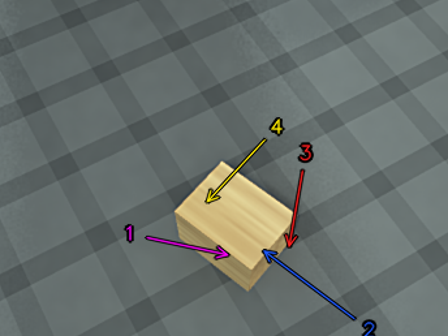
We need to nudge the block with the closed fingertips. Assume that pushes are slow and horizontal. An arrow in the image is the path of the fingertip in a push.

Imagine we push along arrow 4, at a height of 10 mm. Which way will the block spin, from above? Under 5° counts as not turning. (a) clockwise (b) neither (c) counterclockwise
c
